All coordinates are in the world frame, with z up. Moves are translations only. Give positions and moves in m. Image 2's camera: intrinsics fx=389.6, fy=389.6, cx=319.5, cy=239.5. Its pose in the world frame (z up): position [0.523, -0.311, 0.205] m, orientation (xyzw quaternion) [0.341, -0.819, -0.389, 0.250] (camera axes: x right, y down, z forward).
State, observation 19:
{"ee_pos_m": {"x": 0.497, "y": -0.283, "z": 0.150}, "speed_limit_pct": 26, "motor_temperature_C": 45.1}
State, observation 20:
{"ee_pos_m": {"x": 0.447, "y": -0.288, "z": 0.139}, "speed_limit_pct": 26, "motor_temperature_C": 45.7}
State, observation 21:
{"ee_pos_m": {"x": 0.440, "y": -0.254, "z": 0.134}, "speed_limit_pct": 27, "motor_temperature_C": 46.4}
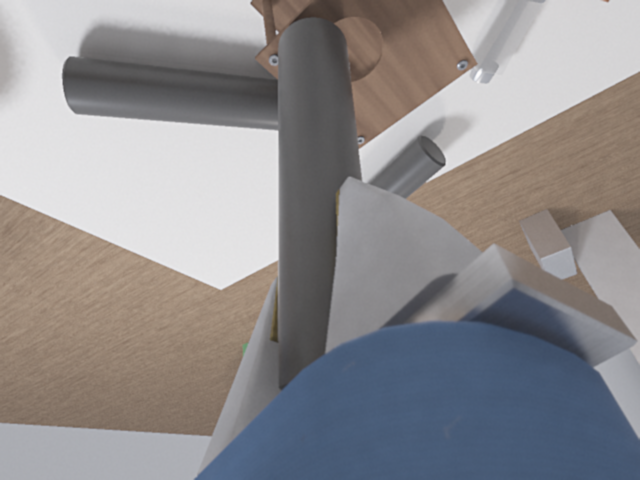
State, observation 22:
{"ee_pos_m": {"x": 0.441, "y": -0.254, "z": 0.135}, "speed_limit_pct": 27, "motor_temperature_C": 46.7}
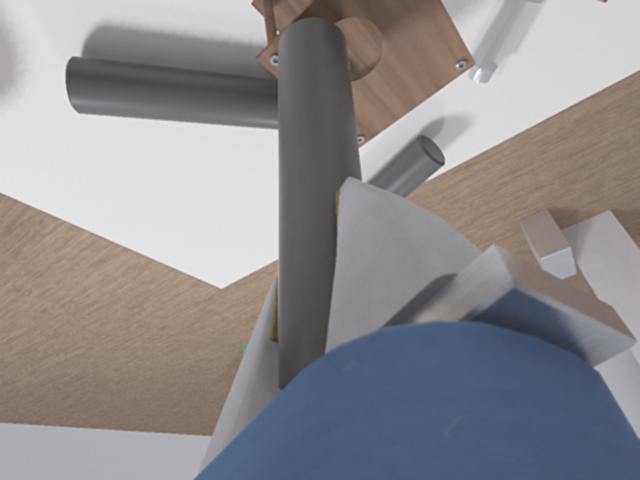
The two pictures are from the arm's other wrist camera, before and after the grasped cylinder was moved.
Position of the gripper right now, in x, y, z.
{"x": 0.441, "y": -0.254, "z": 0.135}

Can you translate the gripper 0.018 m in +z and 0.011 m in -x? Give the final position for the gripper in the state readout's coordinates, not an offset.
{"x": 0.430, "y": -0.254, "z": 0.153}

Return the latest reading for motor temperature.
46.7 C

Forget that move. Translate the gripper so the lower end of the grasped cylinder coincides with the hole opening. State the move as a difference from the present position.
{"x": -0.015, "y": -0.009, "z": -0.004}
